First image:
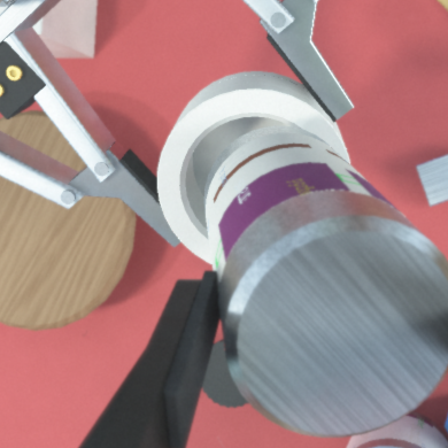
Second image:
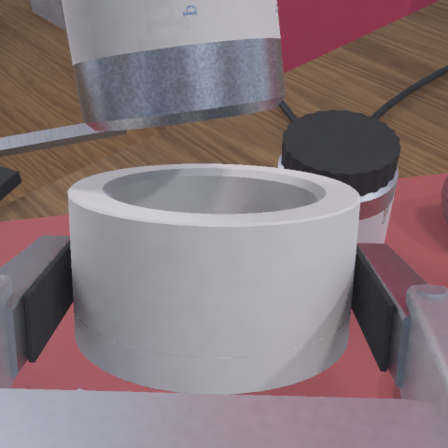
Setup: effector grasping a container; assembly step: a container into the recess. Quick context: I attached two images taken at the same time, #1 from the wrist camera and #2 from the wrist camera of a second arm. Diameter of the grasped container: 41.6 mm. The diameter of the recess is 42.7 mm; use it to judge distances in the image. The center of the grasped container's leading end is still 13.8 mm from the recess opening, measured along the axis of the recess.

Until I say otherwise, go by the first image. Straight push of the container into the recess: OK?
No. Tilt the container's rear end 8° left and 4° to the far side, pivoting on its leading end. Shift the container 6.5 mm left and 1.9 mm to the far side. Then slide it straight in.
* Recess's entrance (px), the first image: (255, 186)
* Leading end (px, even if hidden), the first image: (277, 196)
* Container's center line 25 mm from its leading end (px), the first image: (291, 224)
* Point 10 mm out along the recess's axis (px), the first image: (254, 198)
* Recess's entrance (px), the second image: (214, 187)
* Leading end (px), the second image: (186, 117)
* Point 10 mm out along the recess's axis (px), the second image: (215, 138)
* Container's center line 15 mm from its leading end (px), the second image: (176, 42)
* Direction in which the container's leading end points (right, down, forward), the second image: [0.12, 0.96, 0.24]
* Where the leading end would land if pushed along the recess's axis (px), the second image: (186, 183)
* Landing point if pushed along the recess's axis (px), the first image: (276, 181)
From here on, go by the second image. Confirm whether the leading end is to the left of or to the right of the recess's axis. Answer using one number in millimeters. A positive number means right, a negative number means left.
-6.0
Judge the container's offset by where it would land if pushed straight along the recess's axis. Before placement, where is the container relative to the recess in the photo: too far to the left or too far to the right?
It's too far to the left.
